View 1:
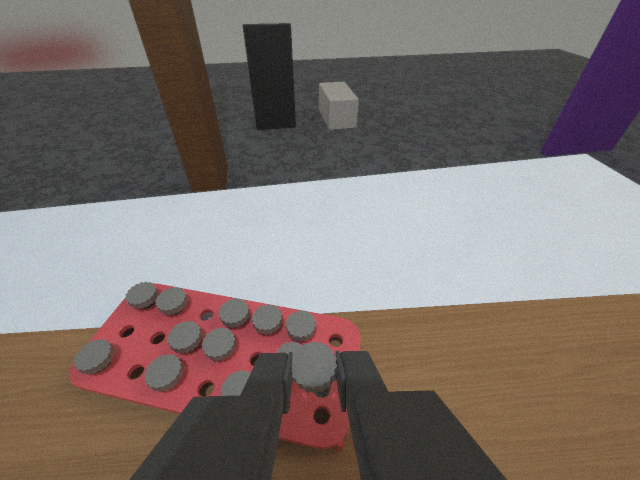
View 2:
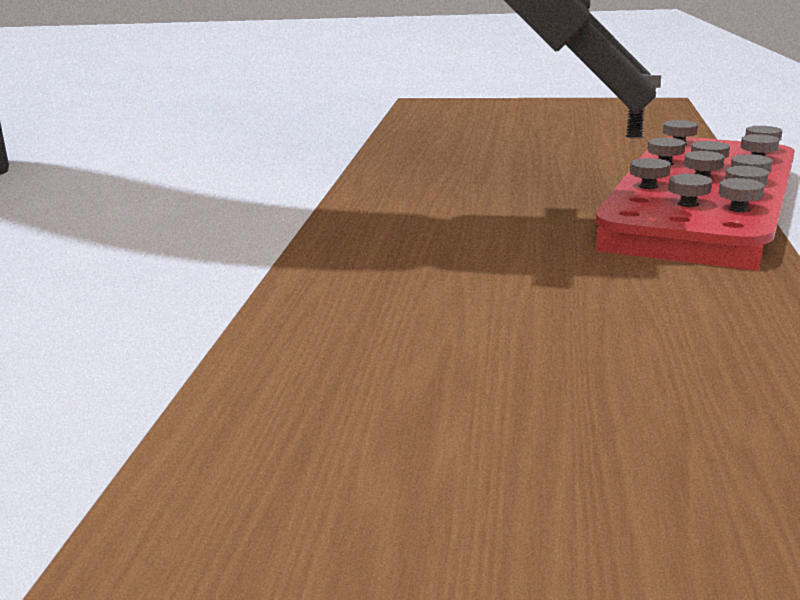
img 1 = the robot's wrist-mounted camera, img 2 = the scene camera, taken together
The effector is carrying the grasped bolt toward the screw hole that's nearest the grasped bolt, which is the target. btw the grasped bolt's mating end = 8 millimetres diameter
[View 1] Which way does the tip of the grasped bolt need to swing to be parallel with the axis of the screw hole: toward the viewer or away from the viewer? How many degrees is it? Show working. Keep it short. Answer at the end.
Tip at (322, 389)
20 mm back along its center line: (315, 370)
If it were straight, that would be at (322, 370)
The difference has a component of 0.6 px toward the viewer
At about 2.38 px/mm, that's 0.6 / 2.38 = 0.3 mm
Its top leans asin(0.3 / 20) = 1° that way, so its tip points away from the viewer
Answer: Toward, 1 deg
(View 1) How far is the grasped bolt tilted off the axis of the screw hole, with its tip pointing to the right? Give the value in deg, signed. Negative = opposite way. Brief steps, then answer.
Tip at (322, 389)
20 mm back along its center line: (315, 370)
If it were straight, that would be at (322, 370)
The difference has a component of 7.1 px to the left
At about 2.4 px/mm, that's 7.1 / 2.4 = 3.0 mm
Its top leans asin(3.0 / 20) = 9° that way, so its tip points to the right
Answer: +9
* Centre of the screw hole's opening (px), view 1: (321, 414)
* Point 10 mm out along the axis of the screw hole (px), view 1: (321, 408)
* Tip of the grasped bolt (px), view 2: (634, 137)
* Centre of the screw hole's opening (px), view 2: (629, 213)
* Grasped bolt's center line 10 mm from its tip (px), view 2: (635, 114)
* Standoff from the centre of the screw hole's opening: 34.8 mm
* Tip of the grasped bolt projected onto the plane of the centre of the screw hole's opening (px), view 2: (628, 213)
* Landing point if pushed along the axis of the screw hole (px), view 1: (321, 415)
